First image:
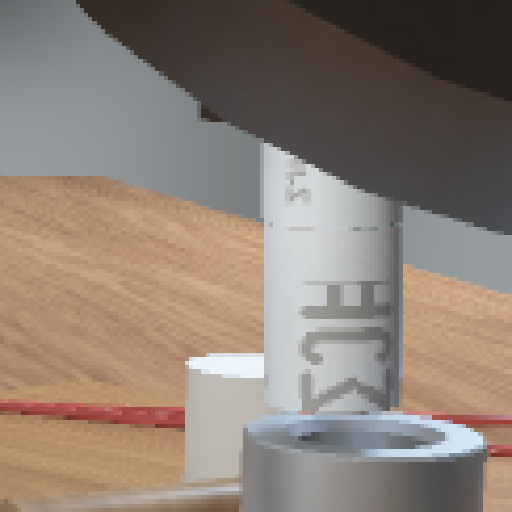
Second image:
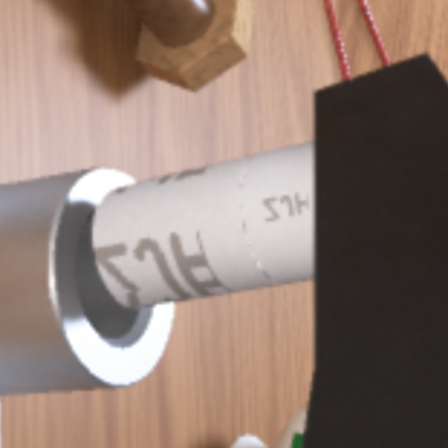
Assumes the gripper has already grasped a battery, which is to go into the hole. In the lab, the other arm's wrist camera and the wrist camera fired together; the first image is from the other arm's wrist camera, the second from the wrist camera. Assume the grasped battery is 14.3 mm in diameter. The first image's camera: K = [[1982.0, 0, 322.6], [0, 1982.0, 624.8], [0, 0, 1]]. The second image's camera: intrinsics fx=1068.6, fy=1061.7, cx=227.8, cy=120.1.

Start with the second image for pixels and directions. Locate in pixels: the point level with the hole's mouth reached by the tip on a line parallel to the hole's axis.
[107, 250]
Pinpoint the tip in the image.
[126, 247]
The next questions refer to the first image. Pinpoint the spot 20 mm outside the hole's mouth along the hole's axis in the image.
[376, 240]
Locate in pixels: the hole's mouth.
[365, 432]
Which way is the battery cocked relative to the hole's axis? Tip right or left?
right
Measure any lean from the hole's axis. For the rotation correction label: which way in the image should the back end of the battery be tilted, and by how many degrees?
Right, 3°
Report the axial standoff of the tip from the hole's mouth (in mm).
2.7
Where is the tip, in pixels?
[333, 406]
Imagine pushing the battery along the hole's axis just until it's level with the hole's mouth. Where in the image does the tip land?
[332, 431]
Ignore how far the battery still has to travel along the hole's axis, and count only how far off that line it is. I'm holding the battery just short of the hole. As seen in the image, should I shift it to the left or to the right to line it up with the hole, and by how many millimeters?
To the right, 3.5 mm
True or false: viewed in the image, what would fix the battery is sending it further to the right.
True
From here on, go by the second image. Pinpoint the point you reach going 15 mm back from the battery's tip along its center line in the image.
[241, 224]
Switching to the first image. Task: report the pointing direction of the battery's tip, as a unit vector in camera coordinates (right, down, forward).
[0.00, 0.96, 0.27]
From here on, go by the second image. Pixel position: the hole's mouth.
[118, 275]
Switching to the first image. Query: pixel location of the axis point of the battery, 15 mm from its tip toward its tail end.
[333, 261]
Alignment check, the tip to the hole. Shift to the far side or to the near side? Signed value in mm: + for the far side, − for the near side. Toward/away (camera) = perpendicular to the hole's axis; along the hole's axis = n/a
+0.4
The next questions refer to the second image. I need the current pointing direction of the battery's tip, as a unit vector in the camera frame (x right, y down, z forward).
[-0.87, 0.22, 0.44]
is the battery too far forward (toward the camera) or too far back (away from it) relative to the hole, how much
too far forward, 1.8 mm
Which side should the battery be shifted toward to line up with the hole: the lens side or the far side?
the far side
